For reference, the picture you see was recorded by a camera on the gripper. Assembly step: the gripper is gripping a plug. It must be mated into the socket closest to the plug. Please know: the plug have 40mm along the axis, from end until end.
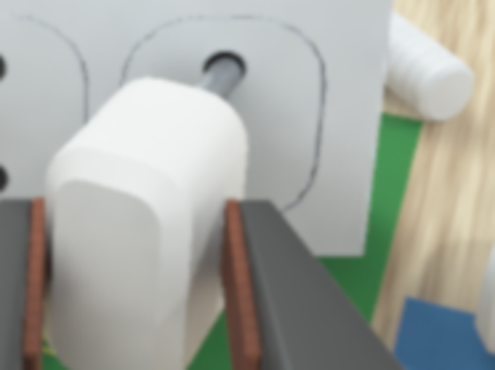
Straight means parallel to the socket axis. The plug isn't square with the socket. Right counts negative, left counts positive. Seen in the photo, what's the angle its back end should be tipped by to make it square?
-24°

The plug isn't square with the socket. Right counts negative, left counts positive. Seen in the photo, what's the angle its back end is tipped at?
24°

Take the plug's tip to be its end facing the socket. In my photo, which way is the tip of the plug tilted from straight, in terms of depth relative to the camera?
Away from the camera

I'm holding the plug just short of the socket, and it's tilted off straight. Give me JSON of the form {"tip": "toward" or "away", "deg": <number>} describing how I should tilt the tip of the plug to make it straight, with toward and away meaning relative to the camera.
{"tip": "toward", "deg": 10}

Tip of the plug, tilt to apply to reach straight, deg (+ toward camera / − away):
10°
